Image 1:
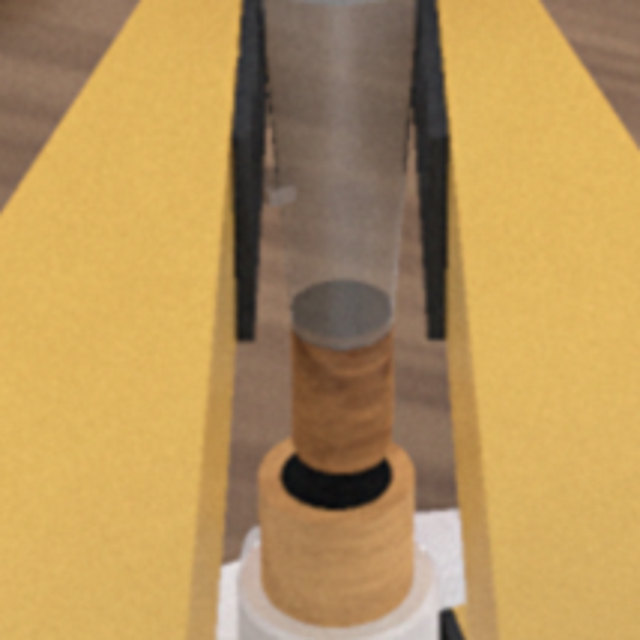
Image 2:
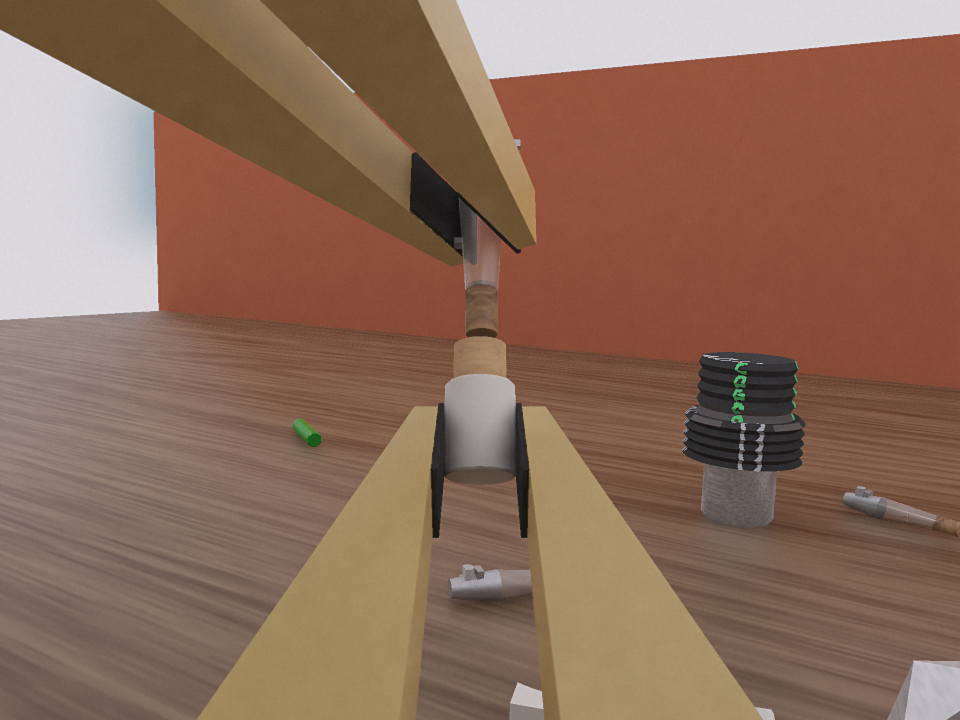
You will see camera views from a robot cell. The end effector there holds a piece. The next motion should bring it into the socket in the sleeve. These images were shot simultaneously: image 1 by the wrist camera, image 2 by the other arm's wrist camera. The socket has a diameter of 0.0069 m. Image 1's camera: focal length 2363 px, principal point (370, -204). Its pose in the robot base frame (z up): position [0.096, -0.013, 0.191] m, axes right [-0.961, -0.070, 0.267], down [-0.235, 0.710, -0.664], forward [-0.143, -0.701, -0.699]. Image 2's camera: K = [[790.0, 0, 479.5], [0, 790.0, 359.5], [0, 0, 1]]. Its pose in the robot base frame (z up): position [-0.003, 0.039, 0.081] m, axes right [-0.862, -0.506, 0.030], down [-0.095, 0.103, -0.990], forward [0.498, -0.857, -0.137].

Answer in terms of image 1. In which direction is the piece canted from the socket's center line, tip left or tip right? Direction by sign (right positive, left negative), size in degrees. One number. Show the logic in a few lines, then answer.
Tip at (342, 442)
20 mm back along its center line: (340, 149)
If it were straight, that would be at (340, 149)
The difference has a component of 0.0 px right
At about 17.54 px/mm, that's 0.0 / 17.54 = 0.0 mm
Its tail end leans asin(0.0 / 20) = 0° that way
=> 0

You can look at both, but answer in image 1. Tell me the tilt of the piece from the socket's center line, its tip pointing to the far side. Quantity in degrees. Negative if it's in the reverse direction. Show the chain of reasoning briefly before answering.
Tip at (342, 442)
20 mm back along its center line: (340, 149)
If it were straight, that would be at (340, 149)
The difference has a component of 0.0 px to the near side
At about 8.76 px/mm, that's 0.0 / 8.76 = 0.0 mm
Its tail end leans asin(0.0 / 20) = 0° that way
=> 0
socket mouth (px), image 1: (336, 474)
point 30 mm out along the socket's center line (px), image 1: (333, 29)
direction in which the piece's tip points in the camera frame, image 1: [0.00, 0.93, 0.36]
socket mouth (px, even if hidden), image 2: (480, 346)
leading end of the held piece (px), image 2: (481, 334)
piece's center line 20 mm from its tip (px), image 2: (481, 238)
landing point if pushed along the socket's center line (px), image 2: (481, 346)
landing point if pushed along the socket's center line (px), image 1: (342, 474)
